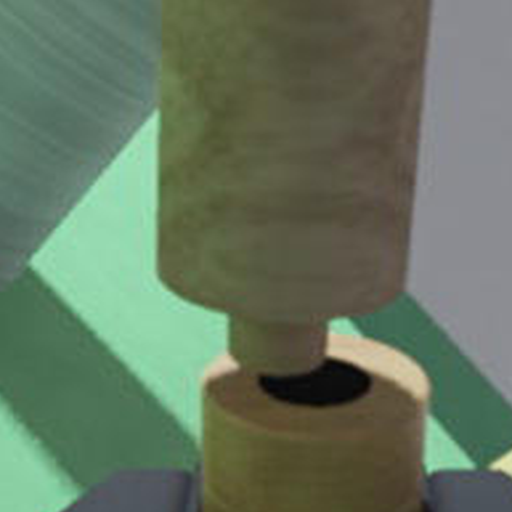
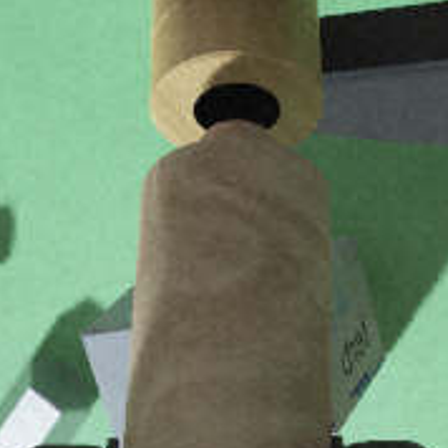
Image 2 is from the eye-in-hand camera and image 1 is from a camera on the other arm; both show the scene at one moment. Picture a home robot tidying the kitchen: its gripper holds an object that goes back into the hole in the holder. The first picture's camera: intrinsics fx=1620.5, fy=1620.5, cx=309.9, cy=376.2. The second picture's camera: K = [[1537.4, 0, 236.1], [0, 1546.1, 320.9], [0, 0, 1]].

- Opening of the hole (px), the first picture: [315, 380]
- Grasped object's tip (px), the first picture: [276, 353]
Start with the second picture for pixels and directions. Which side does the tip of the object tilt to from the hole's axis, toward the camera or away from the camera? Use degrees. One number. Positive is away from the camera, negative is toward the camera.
1
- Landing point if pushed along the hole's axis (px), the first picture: [276, 373]
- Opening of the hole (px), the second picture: [236, 111]
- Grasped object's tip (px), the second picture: [237, 143]
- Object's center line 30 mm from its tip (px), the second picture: [229, 392]
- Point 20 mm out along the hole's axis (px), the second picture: [239, 273]
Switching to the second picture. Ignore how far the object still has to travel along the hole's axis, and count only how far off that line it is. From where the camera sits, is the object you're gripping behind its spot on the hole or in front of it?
Behind
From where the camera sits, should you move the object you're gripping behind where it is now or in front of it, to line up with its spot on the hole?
In front
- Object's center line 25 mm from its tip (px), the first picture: [293, 40]
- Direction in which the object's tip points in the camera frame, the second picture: [0.03, -0.85, 0.53]
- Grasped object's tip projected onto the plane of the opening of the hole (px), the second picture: [237, 130]
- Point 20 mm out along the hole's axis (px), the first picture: [322, 137]
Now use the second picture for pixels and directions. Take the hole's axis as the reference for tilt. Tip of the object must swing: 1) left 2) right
1
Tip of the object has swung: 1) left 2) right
2
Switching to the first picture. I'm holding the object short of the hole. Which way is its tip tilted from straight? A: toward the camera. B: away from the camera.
A
